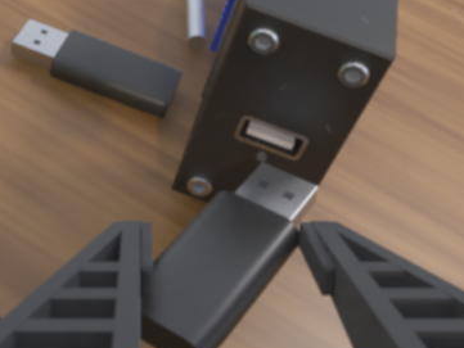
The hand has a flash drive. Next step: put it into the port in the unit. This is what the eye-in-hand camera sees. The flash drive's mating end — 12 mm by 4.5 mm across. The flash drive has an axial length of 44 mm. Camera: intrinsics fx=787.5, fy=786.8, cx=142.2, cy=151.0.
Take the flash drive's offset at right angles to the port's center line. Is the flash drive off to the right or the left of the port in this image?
The right
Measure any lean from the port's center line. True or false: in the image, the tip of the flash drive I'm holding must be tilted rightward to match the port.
False
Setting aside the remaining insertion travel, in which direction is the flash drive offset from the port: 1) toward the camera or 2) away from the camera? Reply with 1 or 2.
2
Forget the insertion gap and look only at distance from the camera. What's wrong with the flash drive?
Too far from the camera.
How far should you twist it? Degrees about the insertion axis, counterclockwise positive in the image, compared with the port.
-15
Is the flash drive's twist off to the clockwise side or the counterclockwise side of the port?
counterclockwise
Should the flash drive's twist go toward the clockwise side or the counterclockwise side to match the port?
clockwise
